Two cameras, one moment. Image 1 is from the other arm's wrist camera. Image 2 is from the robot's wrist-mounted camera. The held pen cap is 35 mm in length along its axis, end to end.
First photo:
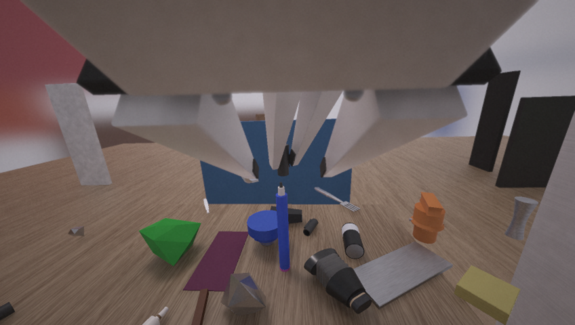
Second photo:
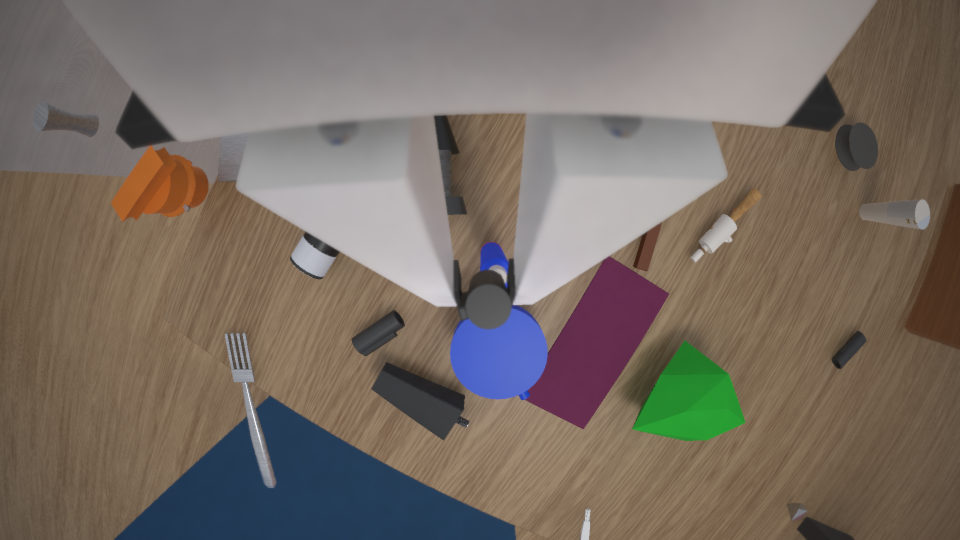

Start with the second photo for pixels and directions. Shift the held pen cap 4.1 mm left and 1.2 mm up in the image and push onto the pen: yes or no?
No. That move goes the wrong way. Shift the held pen cap 4.1 mm right and 1.2 mm up in the image. Then guide it straight on.
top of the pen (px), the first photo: (280, 182)
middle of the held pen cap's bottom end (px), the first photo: (283, 174)
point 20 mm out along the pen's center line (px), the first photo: (280, 165)
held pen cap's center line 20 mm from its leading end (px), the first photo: (282, 157)
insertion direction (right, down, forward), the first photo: [0.03, 0.96, 0.29]
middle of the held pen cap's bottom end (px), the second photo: (487, 287)
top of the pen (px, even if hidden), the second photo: (497, 280)
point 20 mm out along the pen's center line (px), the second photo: (499, 289)
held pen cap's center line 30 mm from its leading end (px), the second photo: (488, 303)
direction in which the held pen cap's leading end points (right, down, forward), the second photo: [0.01, -0.12, 0.99]
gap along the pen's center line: 8.6 mm
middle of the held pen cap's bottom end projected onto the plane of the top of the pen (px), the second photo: (487, 283)
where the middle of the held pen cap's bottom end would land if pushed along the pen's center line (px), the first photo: (283, 181)
